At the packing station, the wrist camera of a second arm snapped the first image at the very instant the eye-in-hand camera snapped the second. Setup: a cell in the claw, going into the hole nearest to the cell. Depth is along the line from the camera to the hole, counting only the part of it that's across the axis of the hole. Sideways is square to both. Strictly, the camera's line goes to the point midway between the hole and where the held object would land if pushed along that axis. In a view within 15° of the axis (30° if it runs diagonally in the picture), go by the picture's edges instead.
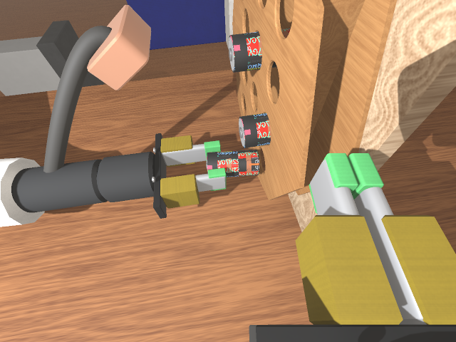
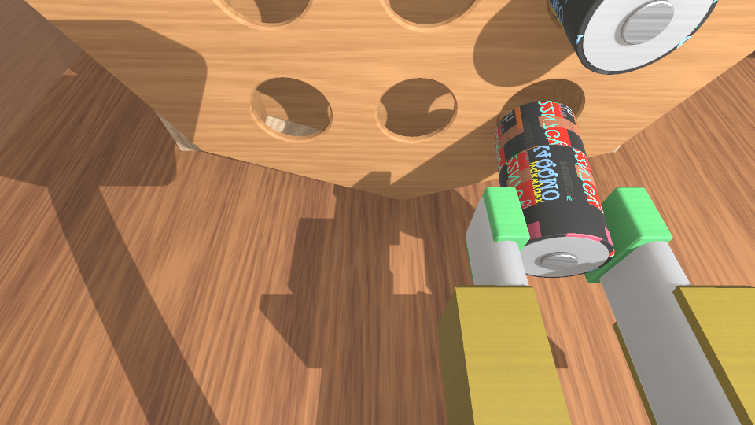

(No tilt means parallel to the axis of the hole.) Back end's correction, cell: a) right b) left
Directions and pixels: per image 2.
a
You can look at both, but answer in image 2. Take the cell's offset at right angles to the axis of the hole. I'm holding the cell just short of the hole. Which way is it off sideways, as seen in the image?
Left.
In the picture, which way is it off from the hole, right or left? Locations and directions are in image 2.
left
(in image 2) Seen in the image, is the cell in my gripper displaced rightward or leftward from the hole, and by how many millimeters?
Leftward, 3.3 mm
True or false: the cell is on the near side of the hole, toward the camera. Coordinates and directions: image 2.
False
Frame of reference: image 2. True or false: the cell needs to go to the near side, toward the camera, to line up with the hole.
True
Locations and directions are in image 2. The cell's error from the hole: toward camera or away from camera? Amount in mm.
Away from camera, 2.9 mm.
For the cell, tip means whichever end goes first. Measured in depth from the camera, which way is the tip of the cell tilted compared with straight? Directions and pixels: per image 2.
Away from the camera
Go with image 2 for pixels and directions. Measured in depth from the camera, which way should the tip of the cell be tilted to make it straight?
Toward the camera
